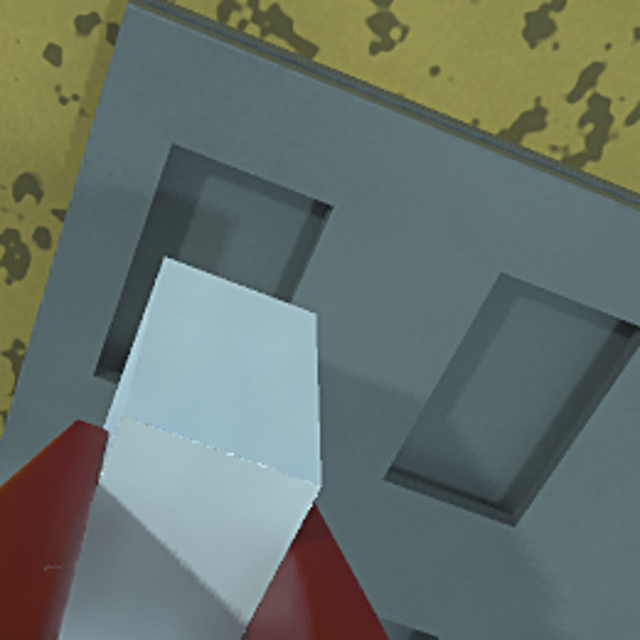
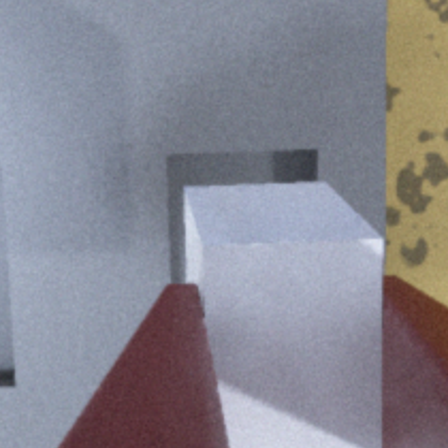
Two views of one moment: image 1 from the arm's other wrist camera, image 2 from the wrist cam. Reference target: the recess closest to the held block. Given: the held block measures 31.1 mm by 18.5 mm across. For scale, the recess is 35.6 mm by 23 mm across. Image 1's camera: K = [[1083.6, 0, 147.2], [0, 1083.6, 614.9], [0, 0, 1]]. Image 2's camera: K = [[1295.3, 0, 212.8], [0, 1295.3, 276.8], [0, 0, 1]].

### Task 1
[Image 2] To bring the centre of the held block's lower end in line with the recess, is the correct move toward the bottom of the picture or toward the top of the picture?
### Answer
Down
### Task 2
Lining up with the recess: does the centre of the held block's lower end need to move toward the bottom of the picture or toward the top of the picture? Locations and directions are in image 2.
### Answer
Down
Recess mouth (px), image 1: (206,296)
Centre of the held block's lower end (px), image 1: (193,399)
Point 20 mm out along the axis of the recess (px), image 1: (196,357)
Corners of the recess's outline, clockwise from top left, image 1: (171,142), (334,206), (235,427), (93,375)
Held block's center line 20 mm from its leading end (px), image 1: (180,485)
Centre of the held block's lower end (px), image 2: (257,299)
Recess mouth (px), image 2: (244,266)
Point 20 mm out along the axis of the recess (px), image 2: (257,297)
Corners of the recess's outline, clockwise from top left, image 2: (166,154), (317,149), (319,372), (173,379)
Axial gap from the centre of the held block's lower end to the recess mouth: 28 mm
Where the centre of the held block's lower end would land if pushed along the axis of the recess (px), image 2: (238,255)
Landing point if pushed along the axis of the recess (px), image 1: (207,309)
